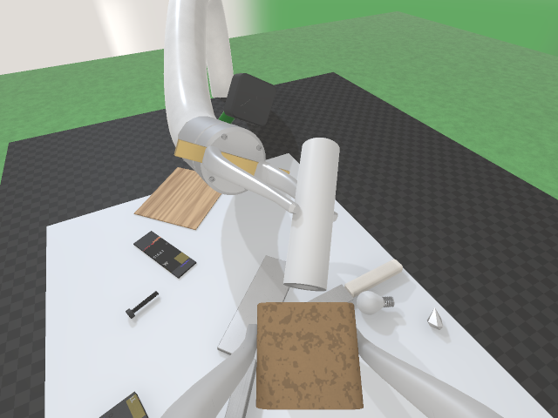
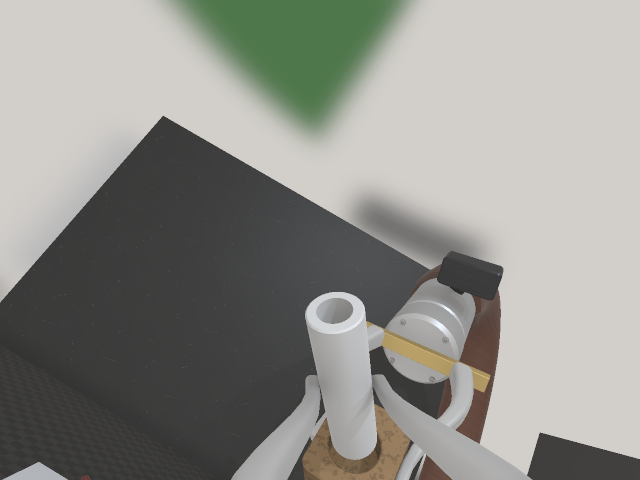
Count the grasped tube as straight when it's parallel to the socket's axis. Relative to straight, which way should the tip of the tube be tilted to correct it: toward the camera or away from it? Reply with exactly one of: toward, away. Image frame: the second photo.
away
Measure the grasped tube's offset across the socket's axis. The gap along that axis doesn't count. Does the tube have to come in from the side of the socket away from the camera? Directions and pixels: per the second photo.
No
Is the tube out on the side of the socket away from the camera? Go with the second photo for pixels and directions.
No
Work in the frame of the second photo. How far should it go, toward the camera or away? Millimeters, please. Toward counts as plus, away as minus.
-0.8 mm
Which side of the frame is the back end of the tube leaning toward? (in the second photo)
Left
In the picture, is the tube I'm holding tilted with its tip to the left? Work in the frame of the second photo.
No
